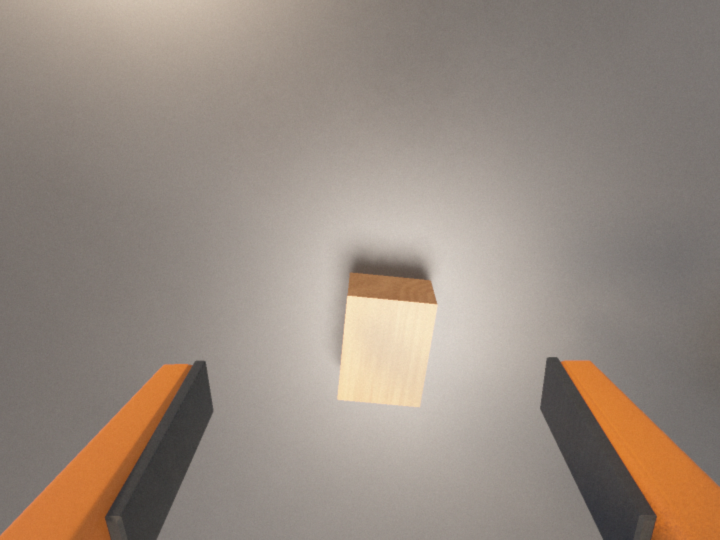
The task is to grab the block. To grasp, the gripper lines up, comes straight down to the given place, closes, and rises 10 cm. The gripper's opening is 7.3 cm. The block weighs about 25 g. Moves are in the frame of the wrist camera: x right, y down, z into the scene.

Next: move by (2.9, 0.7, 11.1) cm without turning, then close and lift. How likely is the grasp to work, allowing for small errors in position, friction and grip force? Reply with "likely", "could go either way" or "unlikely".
unlikely

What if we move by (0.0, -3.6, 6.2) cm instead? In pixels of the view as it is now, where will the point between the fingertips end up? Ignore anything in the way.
(369, 238)

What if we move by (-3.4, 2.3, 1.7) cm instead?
(237, 461)

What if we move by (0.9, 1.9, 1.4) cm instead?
(411, 448)

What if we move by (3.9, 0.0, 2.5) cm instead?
(518, 363)

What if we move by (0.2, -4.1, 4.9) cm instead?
(378, 218)

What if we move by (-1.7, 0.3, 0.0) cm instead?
(297, 398)

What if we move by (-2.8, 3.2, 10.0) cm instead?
(300, 409)
